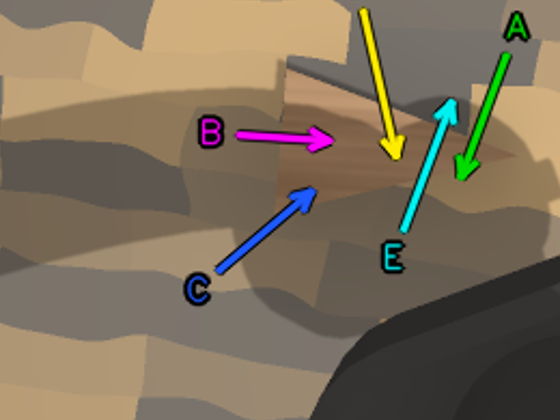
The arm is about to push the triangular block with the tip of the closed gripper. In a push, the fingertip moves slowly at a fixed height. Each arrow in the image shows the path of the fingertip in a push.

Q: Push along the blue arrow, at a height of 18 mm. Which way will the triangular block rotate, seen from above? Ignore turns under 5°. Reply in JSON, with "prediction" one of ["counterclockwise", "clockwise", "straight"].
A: {"prediction": "straight"}
